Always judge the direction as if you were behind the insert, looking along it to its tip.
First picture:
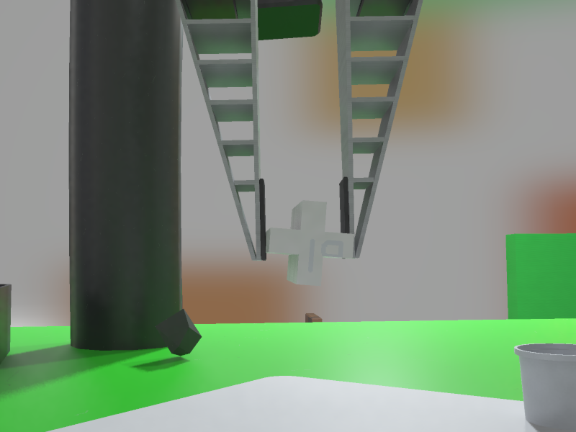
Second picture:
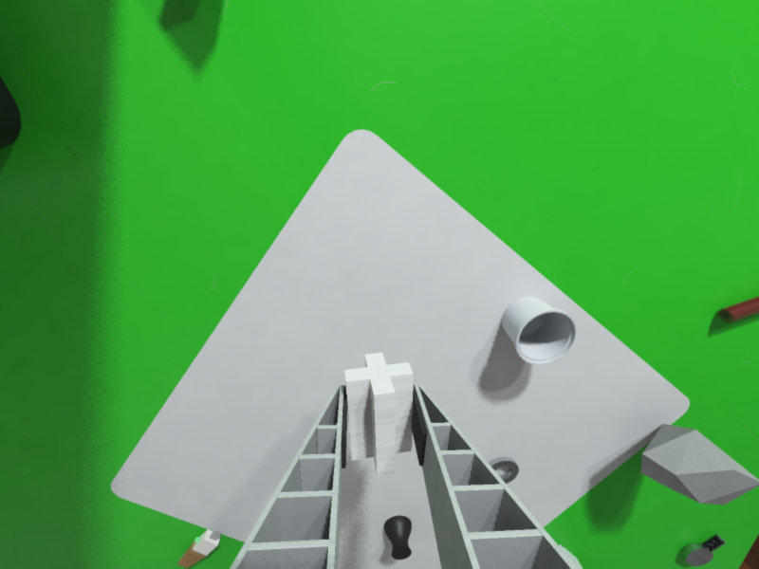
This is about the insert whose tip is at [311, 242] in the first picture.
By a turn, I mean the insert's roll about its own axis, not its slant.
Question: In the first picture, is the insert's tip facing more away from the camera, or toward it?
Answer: Toward
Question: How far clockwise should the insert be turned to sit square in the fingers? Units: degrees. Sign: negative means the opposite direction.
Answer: 6
